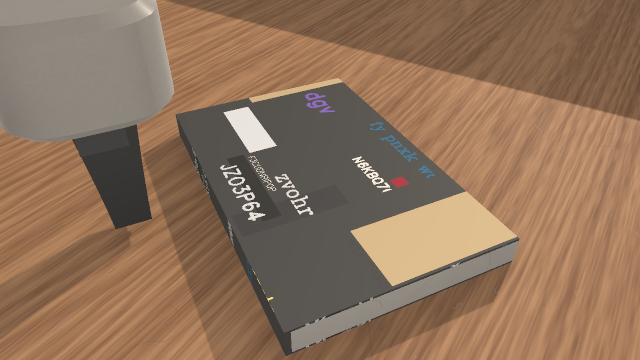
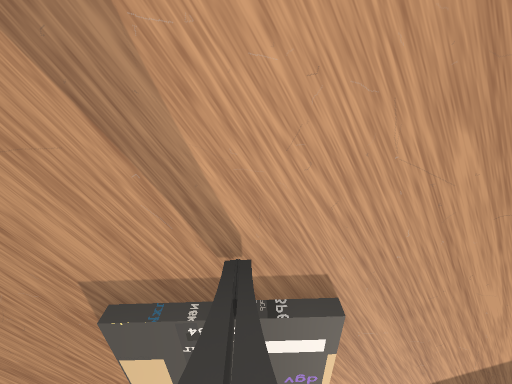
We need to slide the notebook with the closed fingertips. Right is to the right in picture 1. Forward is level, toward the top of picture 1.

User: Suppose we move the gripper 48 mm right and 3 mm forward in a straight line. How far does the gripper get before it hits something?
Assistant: About 28 mm
